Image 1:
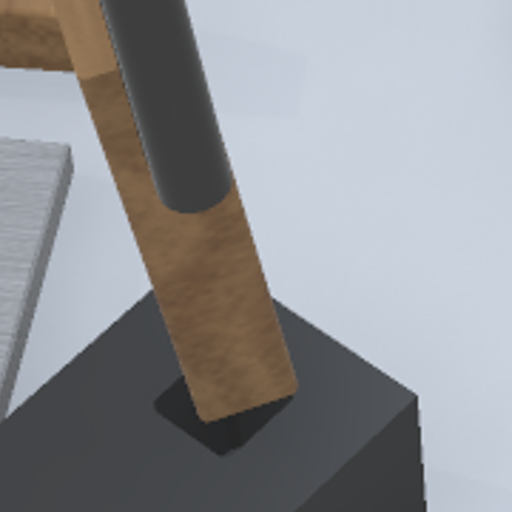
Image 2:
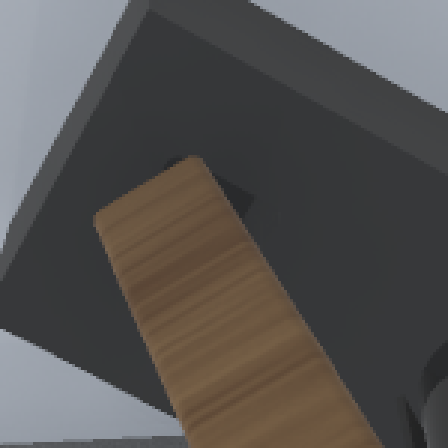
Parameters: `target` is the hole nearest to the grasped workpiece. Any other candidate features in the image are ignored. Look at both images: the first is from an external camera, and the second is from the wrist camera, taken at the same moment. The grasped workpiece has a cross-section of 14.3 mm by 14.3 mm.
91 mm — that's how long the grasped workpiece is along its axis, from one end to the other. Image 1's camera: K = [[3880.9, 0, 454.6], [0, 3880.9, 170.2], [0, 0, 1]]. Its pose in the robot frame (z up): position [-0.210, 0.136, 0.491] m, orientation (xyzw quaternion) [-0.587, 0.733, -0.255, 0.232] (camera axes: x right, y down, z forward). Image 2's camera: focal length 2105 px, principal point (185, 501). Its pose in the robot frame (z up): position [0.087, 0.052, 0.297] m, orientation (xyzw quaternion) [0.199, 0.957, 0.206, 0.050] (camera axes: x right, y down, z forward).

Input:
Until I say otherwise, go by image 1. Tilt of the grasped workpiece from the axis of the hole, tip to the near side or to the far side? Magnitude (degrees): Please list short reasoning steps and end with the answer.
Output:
If it were straight, the grasped workpiece would be seen about 38° from end-on
It's seen about 29° from end-on
Its back end leans 38 - 29 = 9° to the near side, so its tip points to the far side
Answer: far side, 9 degrees

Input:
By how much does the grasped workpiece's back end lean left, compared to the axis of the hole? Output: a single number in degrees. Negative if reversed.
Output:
+5

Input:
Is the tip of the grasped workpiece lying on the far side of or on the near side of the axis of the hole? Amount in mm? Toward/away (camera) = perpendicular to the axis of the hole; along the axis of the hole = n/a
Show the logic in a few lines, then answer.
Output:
Image 1: tip at (236, 364), hole at (223, 400)
Image 2: tip at (173, 235), hole at (198, 236)
Let g be the gap along the axis, d the offset away from image 1's camera, and s the offset to the right in image 1
s ≈ 2.5 mm
In image 1 it looks 4.6 mm out along the axis: 0.61 g + 0.8 d = 4.6
In image 2 it looks -2.8 mm across the axis (right is positive): -0.93 d - 0.37 s = -2.8
Solving: g = 4.9 mm, d = 2.0 mm
Answer: far side, 2.0 mm

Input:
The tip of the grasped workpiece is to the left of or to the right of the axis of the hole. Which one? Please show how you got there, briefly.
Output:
Tip at (236, 364), hole at (223, 400)
Gap along the axis ≈ 4.9 mm
Pushed straight in, it lands at (239, 385)
Its miss has a component of 17.9 px right
Scale that way ≈ 7.18 px/mm
Offset = 17.9 / 7.18 = 2.5 mm
Answer: right

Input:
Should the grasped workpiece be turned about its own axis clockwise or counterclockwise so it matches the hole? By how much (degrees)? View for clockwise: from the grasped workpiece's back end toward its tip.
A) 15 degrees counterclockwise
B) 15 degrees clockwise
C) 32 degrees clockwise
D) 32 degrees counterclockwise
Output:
D

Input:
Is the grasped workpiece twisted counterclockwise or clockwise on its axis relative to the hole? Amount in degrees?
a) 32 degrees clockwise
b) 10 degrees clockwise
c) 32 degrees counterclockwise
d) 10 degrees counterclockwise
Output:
a
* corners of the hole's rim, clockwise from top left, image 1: (148, 406), (221, 340), (298, 393), (226, 461)
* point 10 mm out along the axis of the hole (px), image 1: (217, 356)
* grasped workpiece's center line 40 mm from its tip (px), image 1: (190, 225)
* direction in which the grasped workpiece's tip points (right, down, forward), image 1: [0.10, 0.50, 0.86]
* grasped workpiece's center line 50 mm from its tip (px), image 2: (263, 405)
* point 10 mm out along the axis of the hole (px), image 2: (197, 262)
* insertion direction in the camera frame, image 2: [0.01, -0.41, 0.91]
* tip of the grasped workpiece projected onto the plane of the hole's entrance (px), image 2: (174, 223)
